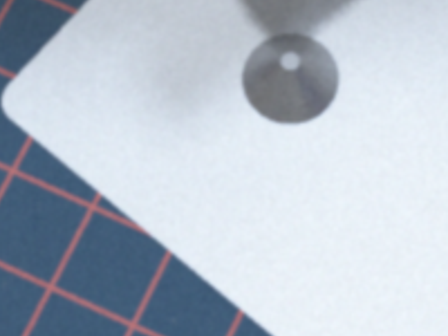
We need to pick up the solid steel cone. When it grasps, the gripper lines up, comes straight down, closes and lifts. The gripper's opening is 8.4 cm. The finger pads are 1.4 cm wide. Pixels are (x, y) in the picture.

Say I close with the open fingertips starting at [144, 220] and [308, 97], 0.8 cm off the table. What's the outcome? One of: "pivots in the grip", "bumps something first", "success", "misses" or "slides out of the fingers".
bumps something first
